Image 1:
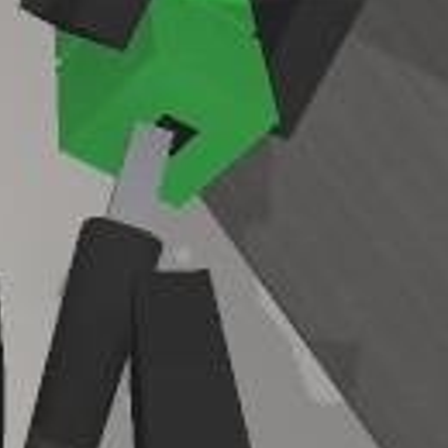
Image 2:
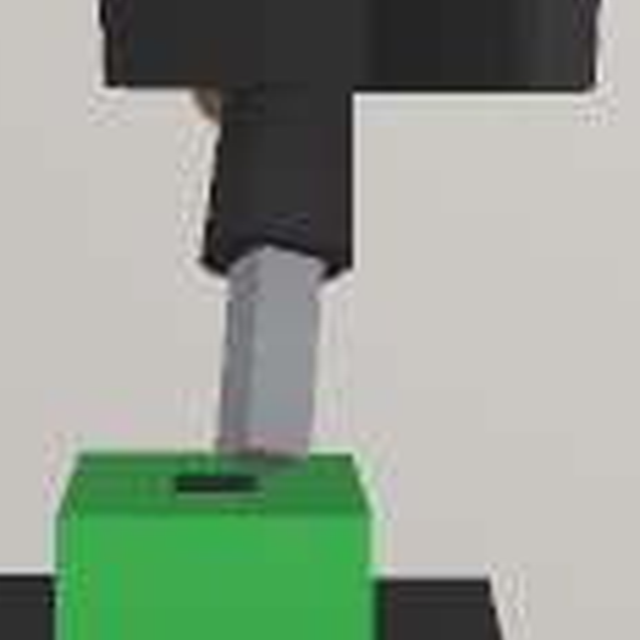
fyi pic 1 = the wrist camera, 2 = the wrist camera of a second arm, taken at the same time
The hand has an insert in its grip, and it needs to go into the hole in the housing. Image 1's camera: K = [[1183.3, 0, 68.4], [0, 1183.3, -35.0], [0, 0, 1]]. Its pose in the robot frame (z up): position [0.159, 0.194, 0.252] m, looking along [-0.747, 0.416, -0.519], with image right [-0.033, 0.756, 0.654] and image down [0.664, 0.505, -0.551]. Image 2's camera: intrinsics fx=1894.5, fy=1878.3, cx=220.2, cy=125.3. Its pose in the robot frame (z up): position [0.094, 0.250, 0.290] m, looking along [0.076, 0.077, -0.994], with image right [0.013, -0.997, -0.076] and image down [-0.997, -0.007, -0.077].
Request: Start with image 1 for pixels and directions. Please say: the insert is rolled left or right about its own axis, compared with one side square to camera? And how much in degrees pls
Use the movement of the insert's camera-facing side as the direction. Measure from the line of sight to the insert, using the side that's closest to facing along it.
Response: Hard to tell from this view: probably between 16° left and 14° right. A closer look or another angle would help.
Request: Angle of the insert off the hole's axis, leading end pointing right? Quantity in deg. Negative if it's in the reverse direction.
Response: +21
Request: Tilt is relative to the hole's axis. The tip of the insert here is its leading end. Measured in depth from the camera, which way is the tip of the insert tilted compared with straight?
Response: Toward the camera
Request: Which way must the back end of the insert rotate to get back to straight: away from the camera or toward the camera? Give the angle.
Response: Toward the camera, 17°
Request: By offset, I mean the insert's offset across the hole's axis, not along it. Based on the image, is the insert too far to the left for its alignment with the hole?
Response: Yes
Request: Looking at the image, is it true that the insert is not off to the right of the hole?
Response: Yes
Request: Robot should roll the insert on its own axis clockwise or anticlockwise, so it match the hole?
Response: clockwise
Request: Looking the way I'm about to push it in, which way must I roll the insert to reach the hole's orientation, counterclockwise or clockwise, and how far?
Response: Clockwise, 25°.
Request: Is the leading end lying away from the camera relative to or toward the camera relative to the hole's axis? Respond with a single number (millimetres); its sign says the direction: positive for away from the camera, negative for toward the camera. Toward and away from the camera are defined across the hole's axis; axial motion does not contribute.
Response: -1.9
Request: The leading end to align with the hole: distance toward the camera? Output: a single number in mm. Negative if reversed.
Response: -1.9
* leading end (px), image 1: (151, 133)
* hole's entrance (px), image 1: (168, 135)
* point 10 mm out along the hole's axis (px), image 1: (179, 213)
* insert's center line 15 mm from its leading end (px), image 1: (109, 278)
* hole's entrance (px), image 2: (215, 482)
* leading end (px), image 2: (262, 459)
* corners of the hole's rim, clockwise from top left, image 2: (175, 473), (255, 473), (256, 491), (173, 491)
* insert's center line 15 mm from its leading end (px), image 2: (280, 198)
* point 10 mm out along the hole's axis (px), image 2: (216, 294)
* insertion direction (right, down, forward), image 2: [-0.01, 1.00, 0.03]
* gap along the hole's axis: 1.3 mm
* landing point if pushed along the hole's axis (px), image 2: (262, 483)
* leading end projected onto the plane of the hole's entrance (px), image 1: (150, 124)
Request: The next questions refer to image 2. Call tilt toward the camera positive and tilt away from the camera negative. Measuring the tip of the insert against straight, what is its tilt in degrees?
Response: +26°
